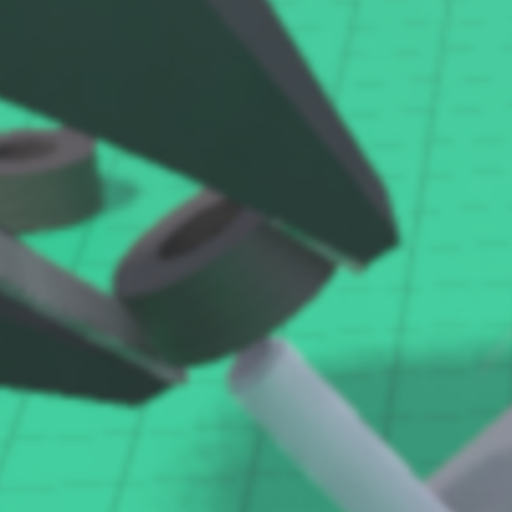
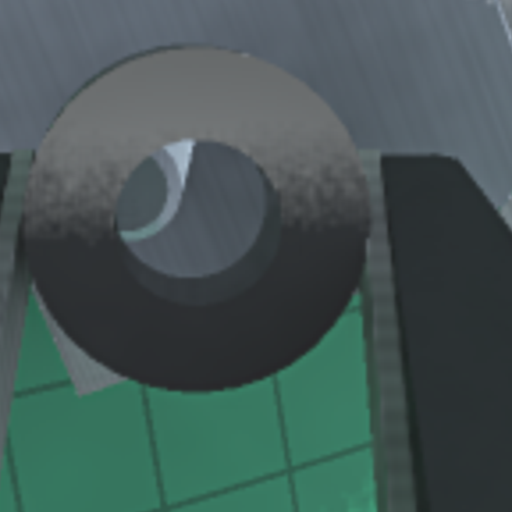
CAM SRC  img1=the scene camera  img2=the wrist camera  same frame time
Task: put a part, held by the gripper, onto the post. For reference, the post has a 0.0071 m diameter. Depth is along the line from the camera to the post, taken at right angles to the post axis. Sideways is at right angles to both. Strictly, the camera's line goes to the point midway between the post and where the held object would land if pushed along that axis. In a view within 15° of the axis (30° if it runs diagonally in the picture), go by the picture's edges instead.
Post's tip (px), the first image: (249, 359)
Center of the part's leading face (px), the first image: (255, 304)
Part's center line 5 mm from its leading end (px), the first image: (222, 258)
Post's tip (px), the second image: (125, 189)
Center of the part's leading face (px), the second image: (189, 202)
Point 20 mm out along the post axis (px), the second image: (89, 277)
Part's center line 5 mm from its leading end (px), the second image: (194, 214)
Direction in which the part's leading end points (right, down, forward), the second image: [-0.10, -0.03, 0.99]
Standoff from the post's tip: 4.1 mm
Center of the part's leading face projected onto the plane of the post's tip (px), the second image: (192, 188)
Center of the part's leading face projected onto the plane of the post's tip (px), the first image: (285, 335)

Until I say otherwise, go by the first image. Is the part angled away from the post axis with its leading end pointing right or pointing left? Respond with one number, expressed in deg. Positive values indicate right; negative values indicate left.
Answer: -8

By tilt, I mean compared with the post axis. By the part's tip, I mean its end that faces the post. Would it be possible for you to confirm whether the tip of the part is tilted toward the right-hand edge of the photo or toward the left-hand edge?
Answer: It is tilted toward the left-hand edge.

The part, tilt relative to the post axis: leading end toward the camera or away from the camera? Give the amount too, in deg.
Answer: Toward, 2°

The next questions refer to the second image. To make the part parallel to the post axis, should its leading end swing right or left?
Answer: Right

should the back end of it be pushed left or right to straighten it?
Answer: left
